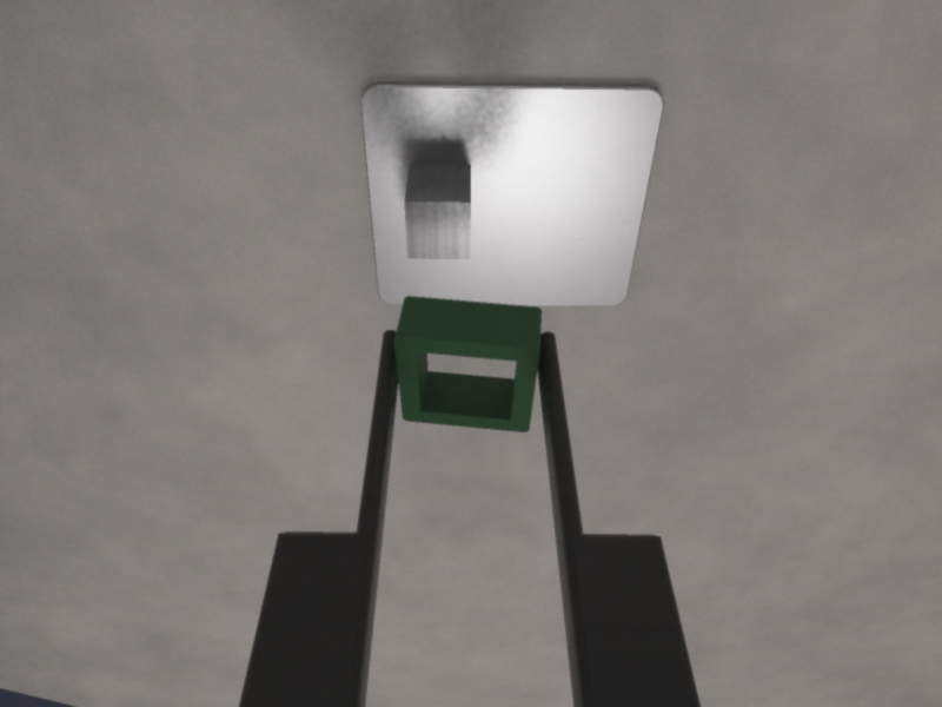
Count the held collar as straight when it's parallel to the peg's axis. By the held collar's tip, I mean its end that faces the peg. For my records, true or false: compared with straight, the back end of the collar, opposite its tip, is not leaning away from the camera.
False

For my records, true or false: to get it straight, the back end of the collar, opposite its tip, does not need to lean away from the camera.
True

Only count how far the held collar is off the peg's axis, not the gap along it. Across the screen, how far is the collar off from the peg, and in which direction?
8.3 mm to the right

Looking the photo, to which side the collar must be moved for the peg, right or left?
Left

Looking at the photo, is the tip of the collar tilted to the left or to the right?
To the right.

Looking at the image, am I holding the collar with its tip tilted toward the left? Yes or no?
No

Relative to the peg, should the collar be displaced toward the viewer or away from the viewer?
Toward the viewer

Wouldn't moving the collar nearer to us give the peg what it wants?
Yes

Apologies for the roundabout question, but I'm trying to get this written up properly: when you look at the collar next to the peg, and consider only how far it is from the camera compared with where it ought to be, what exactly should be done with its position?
Move it closer to the camera
